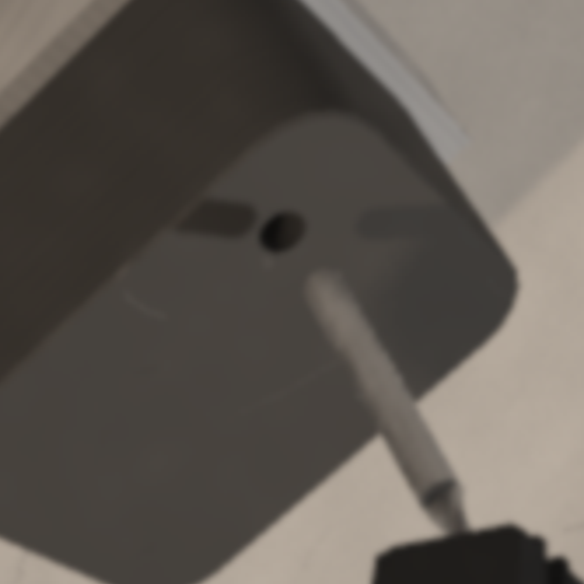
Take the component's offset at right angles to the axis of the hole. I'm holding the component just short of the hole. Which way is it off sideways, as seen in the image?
Right.
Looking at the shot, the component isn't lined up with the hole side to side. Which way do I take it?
Left
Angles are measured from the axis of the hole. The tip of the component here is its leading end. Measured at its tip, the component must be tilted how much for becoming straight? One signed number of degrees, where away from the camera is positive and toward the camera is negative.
-5°
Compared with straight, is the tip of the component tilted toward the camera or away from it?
The tip is tilted 5° away from the camera.
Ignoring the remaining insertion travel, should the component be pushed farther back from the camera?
Yes.
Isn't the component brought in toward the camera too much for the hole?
Yes
